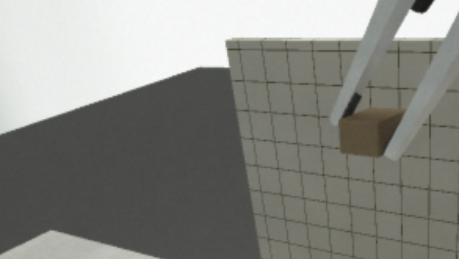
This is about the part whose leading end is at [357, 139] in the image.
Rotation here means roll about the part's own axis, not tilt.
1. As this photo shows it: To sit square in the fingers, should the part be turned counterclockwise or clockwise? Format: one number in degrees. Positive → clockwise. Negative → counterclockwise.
23
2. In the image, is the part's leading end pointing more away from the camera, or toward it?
Toward
